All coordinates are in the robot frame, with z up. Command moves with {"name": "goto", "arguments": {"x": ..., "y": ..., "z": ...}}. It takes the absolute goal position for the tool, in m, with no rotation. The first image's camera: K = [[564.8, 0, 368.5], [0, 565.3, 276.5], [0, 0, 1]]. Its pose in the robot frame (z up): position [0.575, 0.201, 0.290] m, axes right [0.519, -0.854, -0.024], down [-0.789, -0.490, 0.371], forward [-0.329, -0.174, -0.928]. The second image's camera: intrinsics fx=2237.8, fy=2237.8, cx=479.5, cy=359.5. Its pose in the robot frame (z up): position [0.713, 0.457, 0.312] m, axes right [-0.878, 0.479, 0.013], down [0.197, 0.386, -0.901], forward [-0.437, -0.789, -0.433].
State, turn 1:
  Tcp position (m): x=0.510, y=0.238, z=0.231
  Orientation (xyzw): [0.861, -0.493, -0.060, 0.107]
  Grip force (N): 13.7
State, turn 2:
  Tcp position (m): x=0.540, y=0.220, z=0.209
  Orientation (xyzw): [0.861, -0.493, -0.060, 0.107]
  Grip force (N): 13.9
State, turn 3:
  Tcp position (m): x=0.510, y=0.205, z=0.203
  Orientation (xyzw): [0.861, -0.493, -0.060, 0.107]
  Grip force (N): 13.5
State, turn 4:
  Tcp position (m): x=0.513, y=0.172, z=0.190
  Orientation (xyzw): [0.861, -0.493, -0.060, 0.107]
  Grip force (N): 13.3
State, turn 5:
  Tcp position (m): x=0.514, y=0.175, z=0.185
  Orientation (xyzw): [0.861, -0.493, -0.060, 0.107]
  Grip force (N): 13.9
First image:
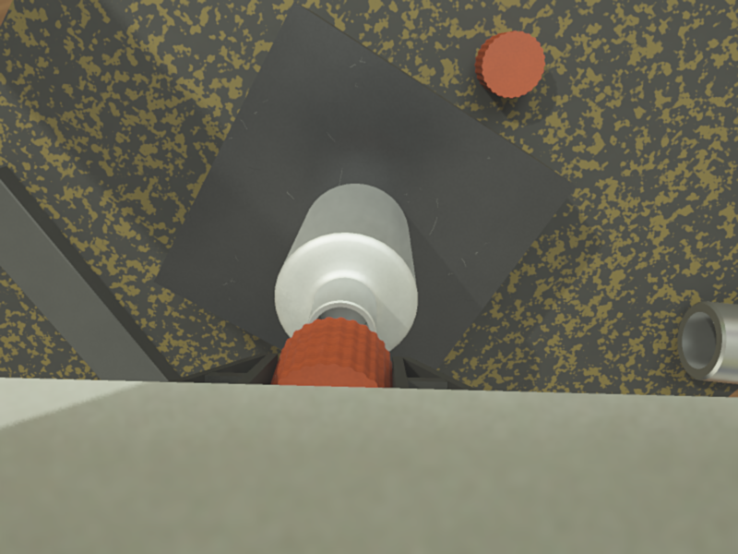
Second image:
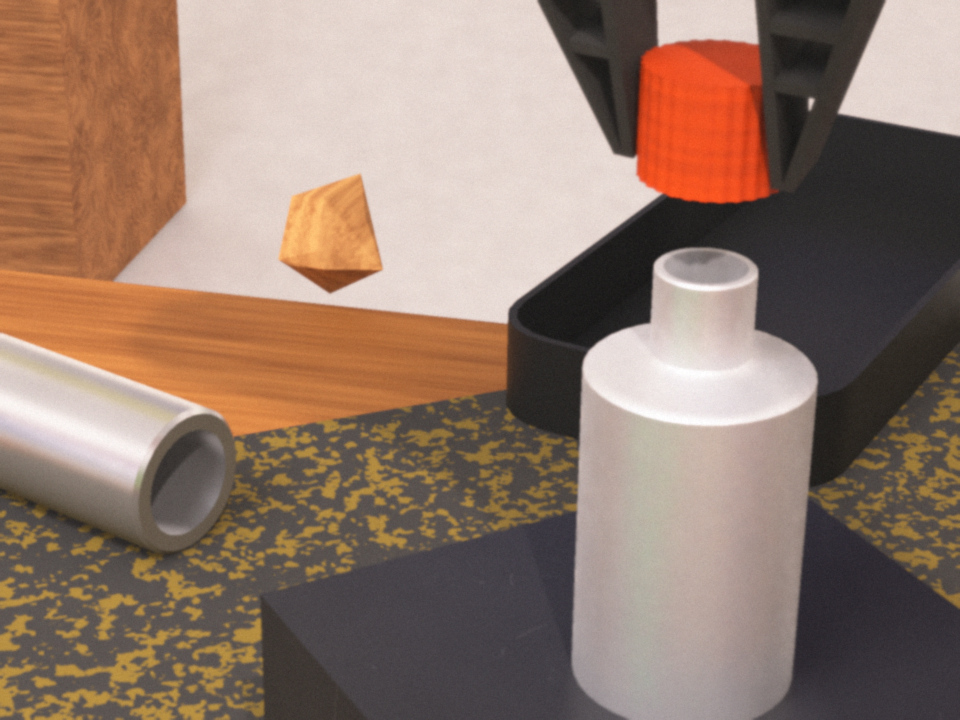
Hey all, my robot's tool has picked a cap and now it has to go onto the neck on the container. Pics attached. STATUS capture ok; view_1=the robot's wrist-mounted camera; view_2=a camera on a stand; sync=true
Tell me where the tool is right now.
x=0.514, y=0.175, z=0.185
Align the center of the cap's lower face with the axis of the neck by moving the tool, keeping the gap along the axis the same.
{"name": "goto", "arguments": {"x": 0.514, "y": 0.175, "z": 0.185}}
